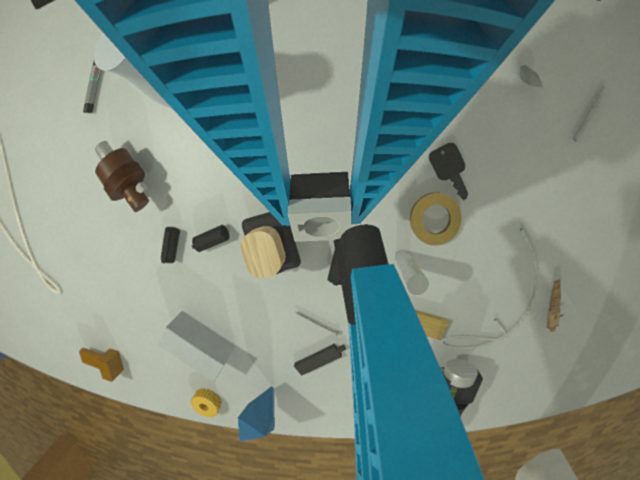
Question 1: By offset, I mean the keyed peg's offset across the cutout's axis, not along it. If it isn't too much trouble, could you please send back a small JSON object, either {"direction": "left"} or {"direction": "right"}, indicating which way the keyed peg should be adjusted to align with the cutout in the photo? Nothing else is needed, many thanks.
{"direction": "left"}

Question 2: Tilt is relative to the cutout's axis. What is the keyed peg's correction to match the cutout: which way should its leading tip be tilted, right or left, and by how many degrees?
Right, 7 degrees

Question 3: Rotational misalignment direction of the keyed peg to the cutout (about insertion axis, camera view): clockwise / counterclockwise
counterclockwise

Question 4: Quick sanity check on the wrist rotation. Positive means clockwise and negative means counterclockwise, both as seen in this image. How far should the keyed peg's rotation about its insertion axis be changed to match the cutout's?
14°

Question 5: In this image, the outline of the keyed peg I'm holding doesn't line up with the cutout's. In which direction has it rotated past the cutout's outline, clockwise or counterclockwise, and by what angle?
Counterclockwise, 14°.

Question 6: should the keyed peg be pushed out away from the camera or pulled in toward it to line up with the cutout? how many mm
pushed out away from the camera, 25.0 mm

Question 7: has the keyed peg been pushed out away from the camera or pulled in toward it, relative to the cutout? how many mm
pulled in toward the camera, 25.0 mm
